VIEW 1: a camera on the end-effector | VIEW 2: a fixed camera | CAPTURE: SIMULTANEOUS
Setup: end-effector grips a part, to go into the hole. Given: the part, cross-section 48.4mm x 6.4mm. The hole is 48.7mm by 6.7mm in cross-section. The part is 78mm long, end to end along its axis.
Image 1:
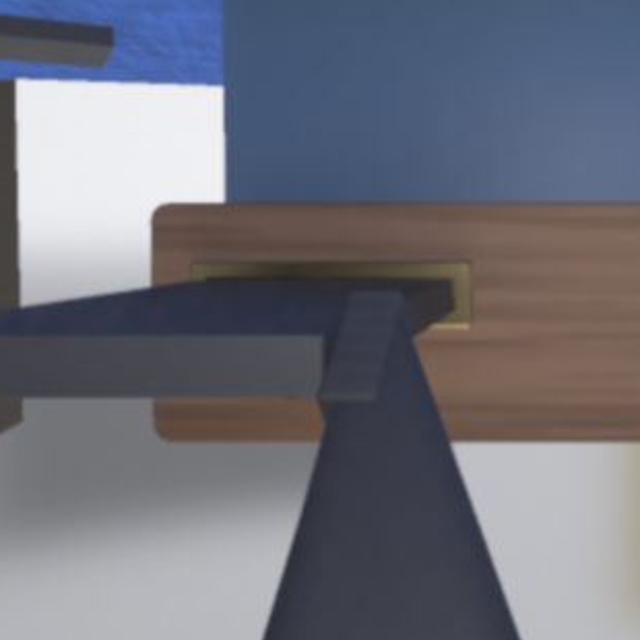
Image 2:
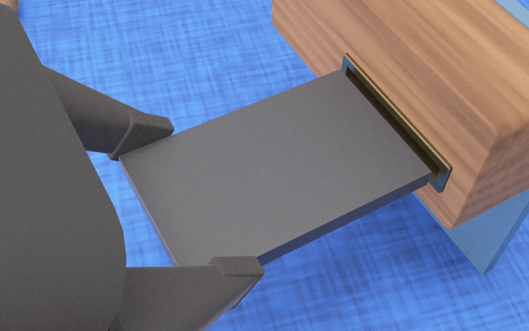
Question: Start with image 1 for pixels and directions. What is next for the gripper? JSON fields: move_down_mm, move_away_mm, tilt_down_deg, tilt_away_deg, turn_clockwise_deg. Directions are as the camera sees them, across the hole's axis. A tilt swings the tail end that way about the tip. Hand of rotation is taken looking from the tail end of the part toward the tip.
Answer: {"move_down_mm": 0.0, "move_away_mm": -0.1, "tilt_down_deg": 0, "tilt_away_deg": 0, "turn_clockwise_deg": 0}
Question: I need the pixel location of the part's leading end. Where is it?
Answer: (325, 295)
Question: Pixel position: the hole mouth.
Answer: (330, 294)
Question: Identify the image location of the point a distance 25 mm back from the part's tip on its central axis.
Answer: (277, 309)
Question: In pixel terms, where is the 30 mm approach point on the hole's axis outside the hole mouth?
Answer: (272, 311)
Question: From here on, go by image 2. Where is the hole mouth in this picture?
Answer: (388, 120)
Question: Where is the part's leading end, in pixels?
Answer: (381, 123)
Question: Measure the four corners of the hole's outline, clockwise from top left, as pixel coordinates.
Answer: (347, 65), (440, 168), (434, 181), (344, 80)
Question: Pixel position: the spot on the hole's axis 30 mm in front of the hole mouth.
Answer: (308, 155)
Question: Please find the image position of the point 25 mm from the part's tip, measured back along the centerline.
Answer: (314, 153)
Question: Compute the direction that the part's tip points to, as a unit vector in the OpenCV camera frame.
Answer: [0.87, -0.38, 0.33]
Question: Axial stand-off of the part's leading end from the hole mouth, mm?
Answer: 3 mm
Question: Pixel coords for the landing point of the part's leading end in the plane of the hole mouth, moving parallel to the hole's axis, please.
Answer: (388, 120)
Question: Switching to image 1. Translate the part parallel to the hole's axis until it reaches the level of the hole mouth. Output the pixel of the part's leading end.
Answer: (330, 294)
